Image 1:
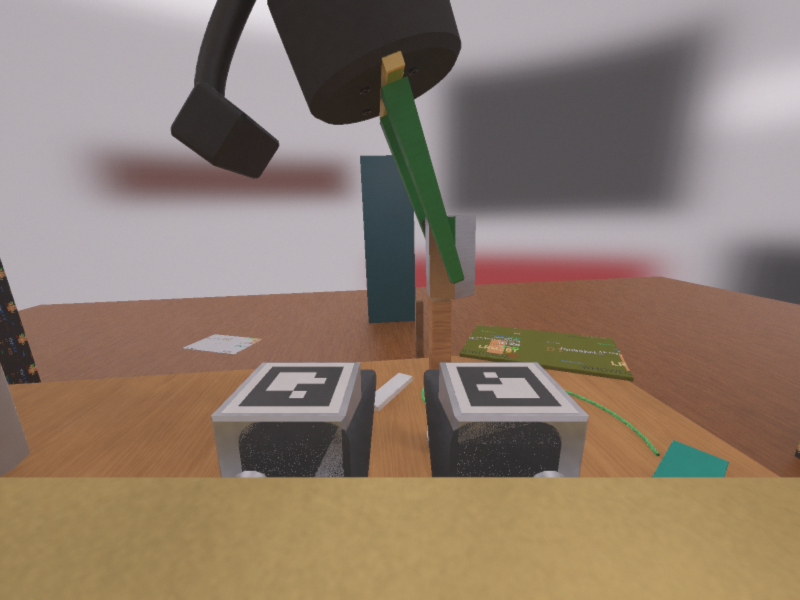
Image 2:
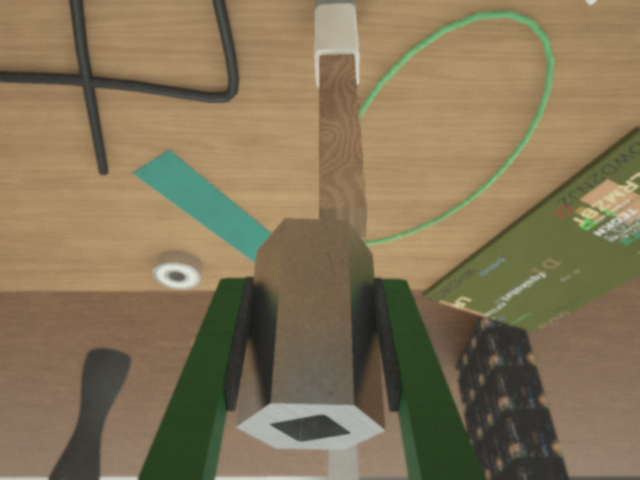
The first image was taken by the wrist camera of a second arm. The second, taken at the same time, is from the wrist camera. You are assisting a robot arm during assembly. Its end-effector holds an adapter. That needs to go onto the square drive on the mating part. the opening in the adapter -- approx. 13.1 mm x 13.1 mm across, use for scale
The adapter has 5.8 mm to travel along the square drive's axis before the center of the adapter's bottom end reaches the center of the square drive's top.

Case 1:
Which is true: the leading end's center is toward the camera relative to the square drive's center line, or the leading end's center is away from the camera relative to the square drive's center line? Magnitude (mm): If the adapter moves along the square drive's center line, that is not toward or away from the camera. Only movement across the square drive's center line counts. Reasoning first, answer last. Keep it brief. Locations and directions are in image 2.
Image 2: leading end at (314, 251), square drive at (343, 224)
Image 1: leading end at (449, 293), square drive at (439, 299)
Let g be the gap along the axis, d the offset away from image 2's camera, and s the offset to the right in image 2
s ≈ -7.7 mm
In image 2 it looks 7.2 mm out along the axis: 0.76 g + 0.65 d + 0.02 s = 7.2
In image 1 it looks 6.2 mm across the axis (right is positive): 0.97 d - 0.23 s = 6.2
Solving: g = 5.8 mm, d = 4.6 mm
So: 4.6 mm away

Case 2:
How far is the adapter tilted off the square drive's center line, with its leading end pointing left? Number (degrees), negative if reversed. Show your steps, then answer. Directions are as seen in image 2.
Leading end at (314, 251)
30 mm back along its center line: (312, 353)
If it were straight, that would be at (314, 354)
The difference has a component of 1.4 px left
At about 4.3 px/mm, that's 1.4 / 4.3 = 0.3 mm
Its tail end leans asin(0.3 / 30) = 1° that way, so its leading end points right
So: -1

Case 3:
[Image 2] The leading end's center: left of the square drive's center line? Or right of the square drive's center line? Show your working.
Leading end at (314, 251), square drive at (343, 224)
Gap along the axis ≈ 5.8 mm
Pushed straight on, it lands at (315, 235)
Its miss has a component of 28.3 px left
Scale that way ≈ 3.65 px/mm
Offset = 28.3 / 3.65 = 7.8 mm
So: left

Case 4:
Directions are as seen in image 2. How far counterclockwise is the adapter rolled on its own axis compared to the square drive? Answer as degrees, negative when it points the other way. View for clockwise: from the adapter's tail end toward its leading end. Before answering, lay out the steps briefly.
Across its leading end, its midline runs from (272, 265) to (360, 236)
Matched to the square drive, that would run from (264, 252) to (365, 250)
So it's rolled about 25° counterclockwise
So: 25

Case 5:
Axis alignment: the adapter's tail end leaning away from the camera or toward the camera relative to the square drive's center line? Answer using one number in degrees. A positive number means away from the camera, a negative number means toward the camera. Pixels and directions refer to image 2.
-1

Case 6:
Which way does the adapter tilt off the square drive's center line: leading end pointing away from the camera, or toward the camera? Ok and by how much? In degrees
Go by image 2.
1 degree away
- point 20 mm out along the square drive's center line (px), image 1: (439, 269)
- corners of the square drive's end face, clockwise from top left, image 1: (428, 297), (446, 296), (451, 301), (432, 302)
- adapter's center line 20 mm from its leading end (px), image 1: (449, 261)
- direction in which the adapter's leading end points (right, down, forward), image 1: [0.04, 0.96, 0.26]
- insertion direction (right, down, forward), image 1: [0.03, 0.97, 0.25]
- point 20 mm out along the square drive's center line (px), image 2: (345, 286)
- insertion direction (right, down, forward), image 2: [0.00, -0.78, 0.63]
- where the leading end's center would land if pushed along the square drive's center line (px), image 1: (449, 302)
